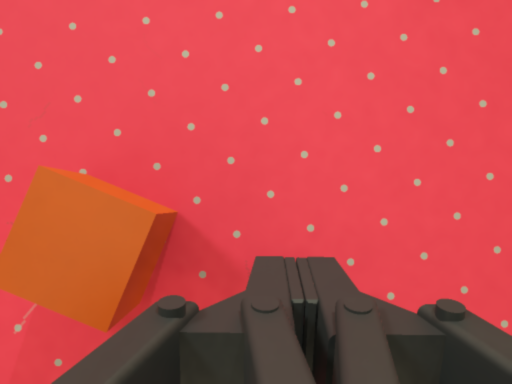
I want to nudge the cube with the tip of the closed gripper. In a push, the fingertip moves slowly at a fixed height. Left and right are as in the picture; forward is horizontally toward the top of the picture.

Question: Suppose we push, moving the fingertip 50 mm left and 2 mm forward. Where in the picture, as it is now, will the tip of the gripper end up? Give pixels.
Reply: (74, 288)

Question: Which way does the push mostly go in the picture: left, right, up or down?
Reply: left

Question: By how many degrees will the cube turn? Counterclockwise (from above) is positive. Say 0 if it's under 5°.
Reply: -51
